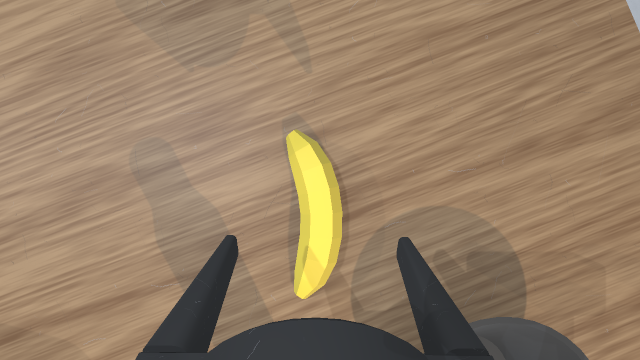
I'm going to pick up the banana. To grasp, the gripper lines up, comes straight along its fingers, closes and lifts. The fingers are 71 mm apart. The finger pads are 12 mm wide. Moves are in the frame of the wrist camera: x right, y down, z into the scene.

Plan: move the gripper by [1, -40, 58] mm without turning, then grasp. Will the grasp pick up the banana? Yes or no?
No

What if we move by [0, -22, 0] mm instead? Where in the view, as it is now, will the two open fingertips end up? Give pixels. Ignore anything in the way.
[237, 195] and [397, 197]

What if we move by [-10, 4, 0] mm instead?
[215, 254] and [375, 256]

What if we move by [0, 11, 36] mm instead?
[254, 250] and [381, 252]

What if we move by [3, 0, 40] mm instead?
[261, 230] and [384, 231]

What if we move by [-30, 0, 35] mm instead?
[200, 231] and [327, 233]

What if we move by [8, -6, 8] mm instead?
[259, 227] and [410, 229]

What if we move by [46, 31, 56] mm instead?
[335, 274] and [447, 275]

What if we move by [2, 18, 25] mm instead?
[254, 269] and [389, 271]
